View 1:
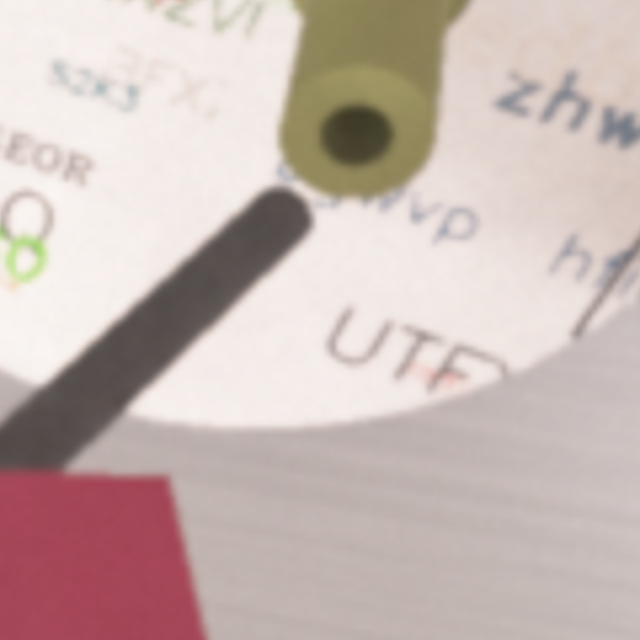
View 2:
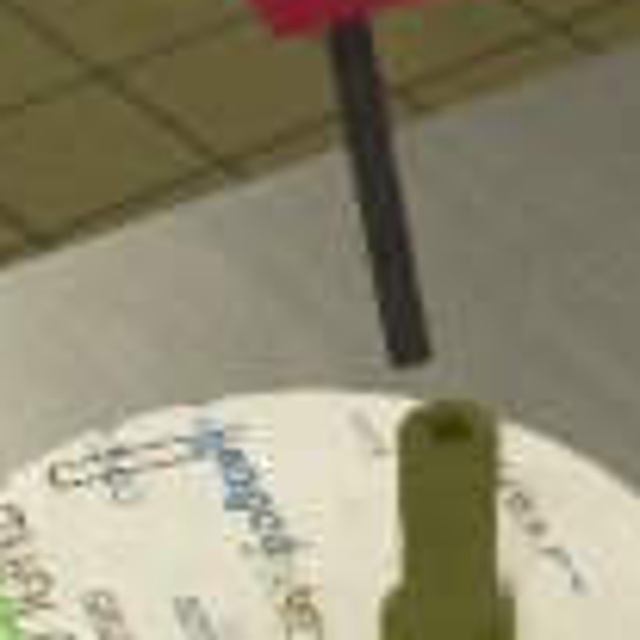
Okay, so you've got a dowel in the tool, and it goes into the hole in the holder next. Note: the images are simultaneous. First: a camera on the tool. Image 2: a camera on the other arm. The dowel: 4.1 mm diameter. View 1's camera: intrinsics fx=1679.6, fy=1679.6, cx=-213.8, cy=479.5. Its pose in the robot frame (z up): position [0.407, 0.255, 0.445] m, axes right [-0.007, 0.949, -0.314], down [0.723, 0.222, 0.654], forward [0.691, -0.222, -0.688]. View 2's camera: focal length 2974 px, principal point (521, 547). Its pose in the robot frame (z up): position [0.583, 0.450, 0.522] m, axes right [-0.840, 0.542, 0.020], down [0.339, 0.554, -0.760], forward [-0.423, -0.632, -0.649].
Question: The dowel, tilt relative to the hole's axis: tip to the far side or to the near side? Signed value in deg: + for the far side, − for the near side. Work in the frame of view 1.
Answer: +3
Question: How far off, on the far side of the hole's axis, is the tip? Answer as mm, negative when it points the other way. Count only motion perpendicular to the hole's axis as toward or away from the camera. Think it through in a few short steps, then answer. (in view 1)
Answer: View 1: tip at (282, 215), hole at (355, 135)
View 2: tip at (410, 360), hole at (449, 429)
Let g be the gap along the axis, d the offset away from view 1's camera, and s the offset to the right in view 1
s ≈ -3.5 mm
In view 1 it looks 5.2 mm out along the axis: 0.5 g + 0.86 d + 0.03 s = 5.2
In view 2 it looks 6.5 mm out along the axis: 0.79 g - 0.36 d - 0.5 s = 6.5
Solving: g = 7.0 mm, d = 2.1 mm
So: +2.1
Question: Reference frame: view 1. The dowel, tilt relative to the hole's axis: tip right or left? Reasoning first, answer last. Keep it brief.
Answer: Tip at (282, 215)
20 mm back along its center line: (113, 370)
If it were straight, that would be at (241, 418)
The difference has a component of 134.5 px left
At about 18.79 px/mm, that's 134.5 / 18.79 = 7.2 mm
Its tail end leans asin(7.2 / 20) = 21° that way, so its tip points right
So: Right
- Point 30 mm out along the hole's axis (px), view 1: (308, 437)
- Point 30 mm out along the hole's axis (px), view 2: (450, 166)
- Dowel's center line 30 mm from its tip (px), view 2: (352, 52)
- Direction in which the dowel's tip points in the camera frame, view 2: [0.16, 0.91, 0.37]
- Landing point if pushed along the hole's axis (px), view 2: (411, 418)
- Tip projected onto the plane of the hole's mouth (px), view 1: (294, 156)
